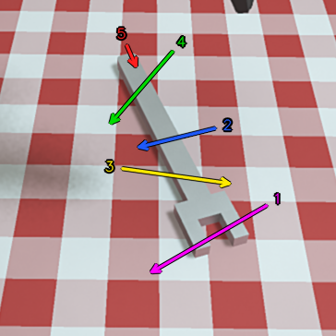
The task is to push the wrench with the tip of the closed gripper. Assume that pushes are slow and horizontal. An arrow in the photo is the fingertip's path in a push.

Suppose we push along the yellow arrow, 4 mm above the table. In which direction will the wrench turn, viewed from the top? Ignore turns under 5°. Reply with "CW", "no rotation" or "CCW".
CCW

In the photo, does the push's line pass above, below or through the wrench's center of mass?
Below it

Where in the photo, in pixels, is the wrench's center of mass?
(171, 148)

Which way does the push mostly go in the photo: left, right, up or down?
right

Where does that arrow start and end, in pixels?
From (122, 168) to (229, 183)
